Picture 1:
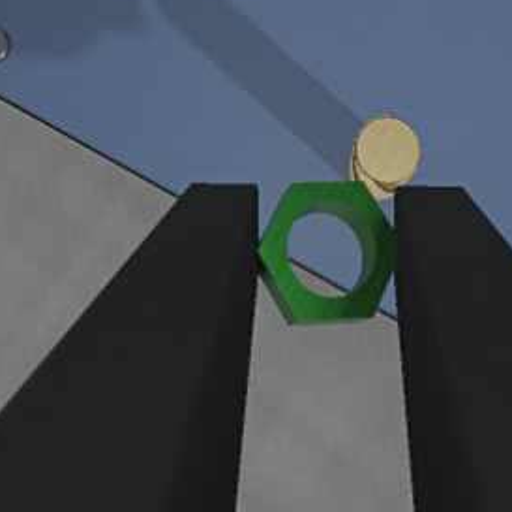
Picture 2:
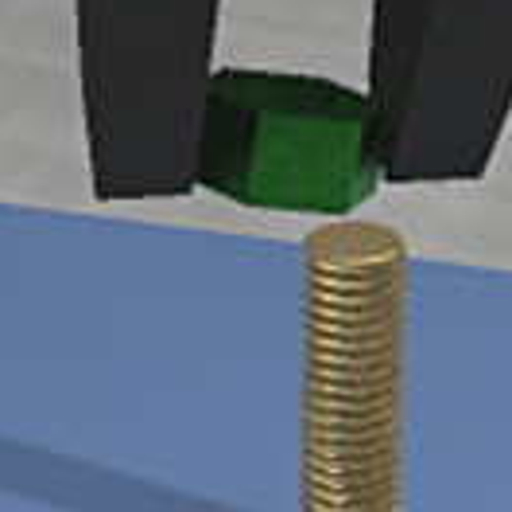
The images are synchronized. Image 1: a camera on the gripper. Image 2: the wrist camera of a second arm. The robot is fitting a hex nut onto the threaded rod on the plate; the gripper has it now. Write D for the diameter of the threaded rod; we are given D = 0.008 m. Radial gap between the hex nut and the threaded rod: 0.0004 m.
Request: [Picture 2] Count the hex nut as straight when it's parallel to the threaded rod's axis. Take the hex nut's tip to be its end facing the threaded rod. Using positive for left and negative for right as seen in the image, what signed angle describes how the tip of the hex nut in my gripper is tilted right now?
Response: 8.8°

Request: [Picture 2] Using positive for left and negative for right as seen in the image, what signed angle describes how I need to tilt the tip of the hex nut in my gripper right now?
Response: -8.8°

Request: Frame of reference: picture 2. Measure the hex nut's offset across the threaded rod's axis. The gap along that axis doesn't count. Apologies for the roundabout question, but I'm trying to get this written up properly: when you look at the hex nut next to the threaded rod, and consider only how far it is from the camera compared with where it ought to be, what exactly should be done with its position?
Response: Move it farther from the camera

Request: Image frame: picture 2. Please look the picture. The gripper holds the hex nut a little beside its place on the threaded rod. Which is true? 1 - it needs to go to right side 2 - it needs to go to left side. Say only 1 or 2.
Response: 1

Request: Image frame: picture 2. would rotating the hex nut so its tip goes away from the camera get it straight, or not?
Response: yes

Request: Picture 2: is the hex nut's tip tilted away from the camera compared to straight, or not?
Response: no

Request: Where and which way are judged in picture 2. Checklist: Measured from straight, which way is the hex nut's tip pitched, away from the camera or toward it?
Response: The tip is pitched 8.2° toward the camera.
